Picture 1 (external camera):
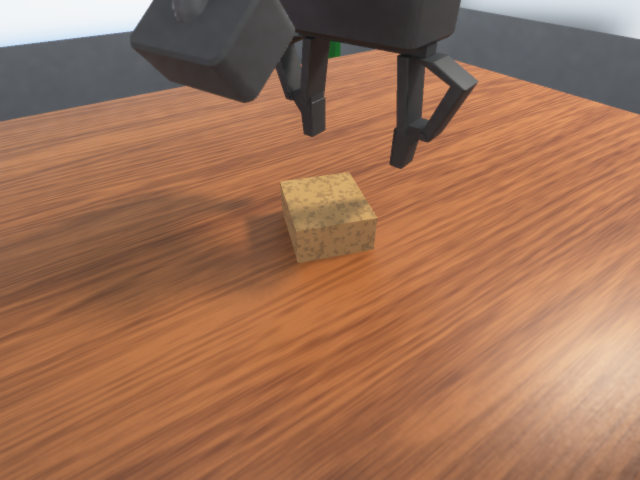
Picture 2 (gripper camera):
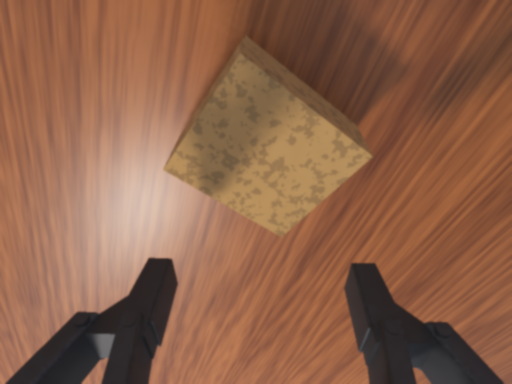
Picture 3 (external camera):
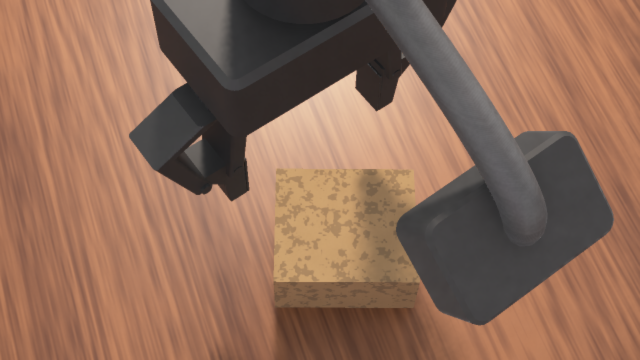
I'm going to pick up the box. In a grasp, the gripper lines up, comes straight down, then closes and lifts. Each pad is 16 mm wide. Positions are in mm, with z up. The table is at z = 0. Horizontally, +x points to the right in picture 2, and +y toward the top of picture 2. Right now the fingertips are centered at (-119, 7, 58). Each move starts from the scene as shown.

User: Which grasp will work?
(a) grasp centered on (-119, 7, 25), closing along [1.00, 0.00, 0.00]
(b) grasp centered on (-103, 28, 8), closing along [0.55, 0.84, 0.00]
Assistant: (b)

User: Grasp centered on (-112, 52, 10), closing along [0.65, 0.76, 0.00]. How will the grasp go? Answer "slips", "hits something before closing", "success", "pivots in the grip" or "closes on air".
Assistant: hits something before closing

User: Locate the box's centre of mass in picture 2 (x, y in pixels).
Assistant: (265, 145)
